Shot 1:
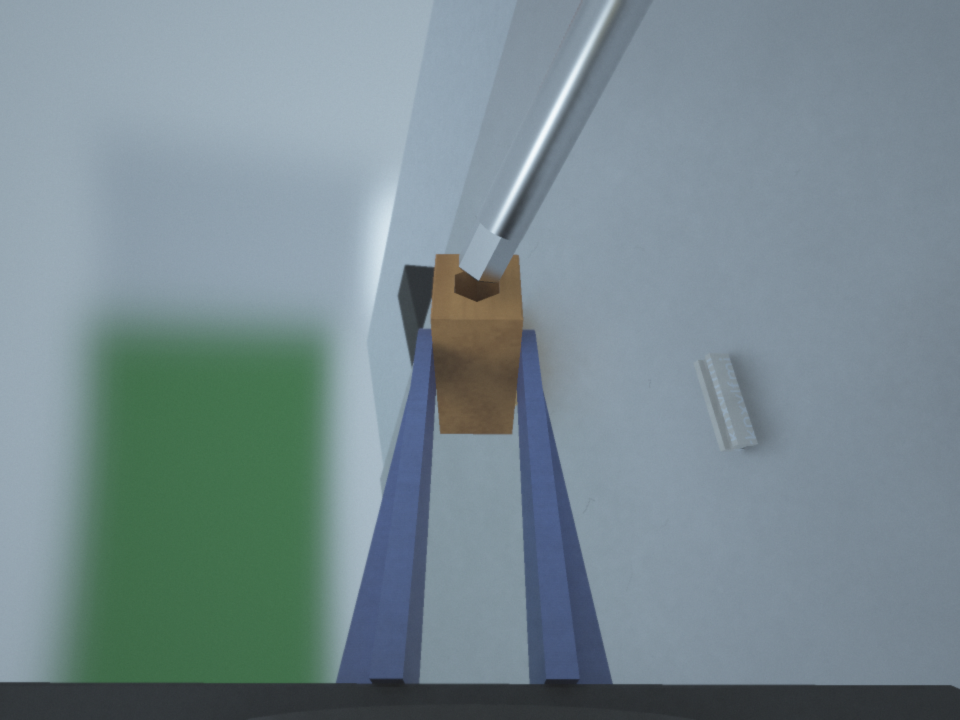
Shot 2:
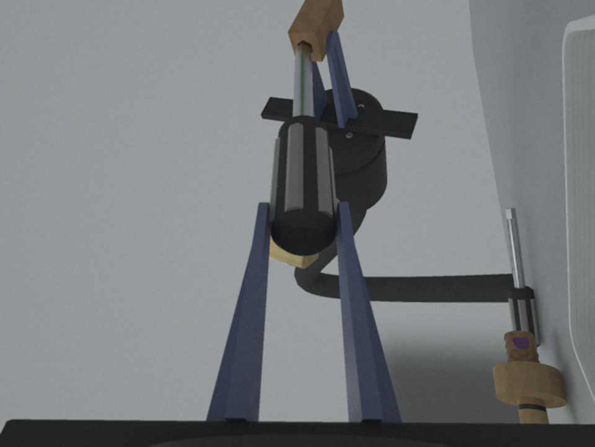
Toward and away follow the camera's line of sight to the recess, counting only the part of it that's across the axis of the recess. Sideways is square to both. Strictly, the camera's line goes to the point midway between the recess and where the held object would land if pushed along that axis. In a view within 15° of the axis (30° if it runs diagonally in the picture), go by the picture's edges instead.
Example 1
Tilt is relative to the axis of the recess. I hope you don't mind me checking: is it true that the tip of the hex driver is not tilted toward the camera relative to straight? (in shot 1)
No
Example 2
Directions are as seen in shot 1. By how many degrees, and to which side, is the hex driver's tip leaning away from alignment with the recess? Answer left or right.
25 degrees, left
